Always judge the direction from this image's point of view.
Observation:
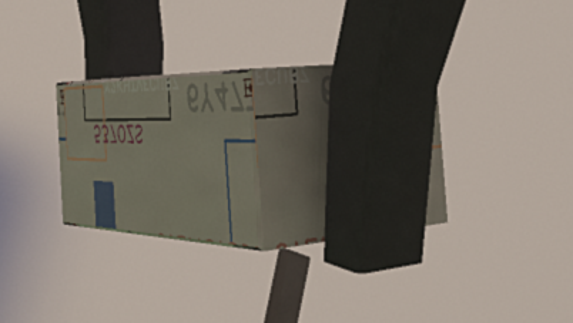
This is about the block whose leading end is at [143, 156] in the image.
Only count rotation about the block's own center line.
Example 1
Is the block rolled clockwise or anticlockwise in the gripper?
Anticlockwise
